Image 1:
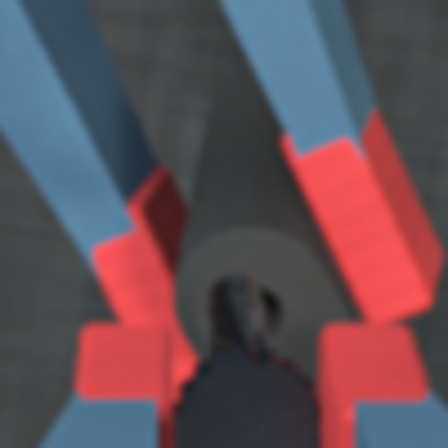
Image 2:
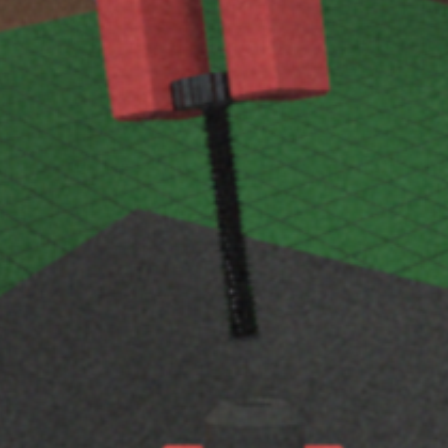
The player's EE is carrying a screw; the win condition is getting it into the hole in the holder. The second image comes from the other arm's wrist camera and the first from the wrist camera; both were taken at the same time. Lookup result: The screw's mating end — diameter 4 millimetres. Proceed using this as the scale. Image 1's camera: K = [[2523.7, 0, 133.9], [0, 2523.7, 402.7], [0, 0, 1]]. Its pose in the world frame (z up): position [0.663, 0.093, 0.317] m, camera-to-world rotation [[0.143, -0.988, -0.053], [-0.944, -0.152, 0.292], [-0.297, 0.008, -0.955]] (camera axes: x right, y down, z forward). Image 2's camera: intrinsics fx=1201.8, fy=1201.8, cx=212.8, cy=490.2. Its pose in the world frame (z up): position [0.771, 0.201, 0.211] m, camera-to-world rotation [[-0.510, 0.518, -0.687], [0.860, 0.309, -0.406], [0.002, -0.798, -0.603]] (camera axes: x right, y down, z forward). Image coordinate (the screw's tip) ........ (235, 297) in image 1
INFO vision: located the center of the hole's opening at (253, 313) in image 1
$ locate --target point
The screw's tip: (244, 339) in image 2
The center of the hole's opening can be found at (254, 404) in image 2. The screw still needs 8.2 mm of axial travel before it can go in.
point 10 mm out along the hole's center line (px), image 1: (246, 368)
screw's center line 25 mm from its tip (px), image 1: (245, 408)
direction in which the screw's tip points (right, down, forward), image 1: [0.01, -0.32, 0.95]
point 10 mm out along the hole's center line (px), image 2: (254, 322)
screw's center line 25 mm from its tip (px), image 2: (216, 120)
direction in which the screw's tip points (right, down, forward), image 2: [0.13, 0.96, 0.24]
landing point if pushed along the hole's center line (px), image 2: (244, 408)
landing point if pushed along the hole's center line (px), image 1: (241, 255)
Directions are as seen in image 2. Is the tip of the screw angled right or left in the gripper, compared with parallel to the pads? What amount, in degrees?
0 degrees
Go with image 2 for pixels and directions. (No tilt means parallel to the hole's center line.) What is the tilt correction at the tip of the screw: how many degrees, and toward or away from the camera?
4° toward the camera
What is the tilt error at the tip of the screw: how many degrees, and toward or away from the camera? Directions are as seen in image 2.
4° away from the camera
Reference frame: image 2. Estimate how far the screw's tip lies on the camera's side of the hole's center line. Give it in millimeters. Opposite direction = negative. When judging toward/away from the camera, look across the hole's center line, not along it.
5
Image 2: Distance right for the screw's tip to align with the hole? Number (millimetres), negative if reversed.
1
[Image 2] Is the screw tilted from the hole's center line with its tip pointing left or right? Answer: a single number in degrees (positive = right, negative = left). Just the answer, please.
7
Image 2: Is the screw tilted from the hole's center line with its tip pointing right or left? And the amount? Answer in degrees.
right, 7 degrees
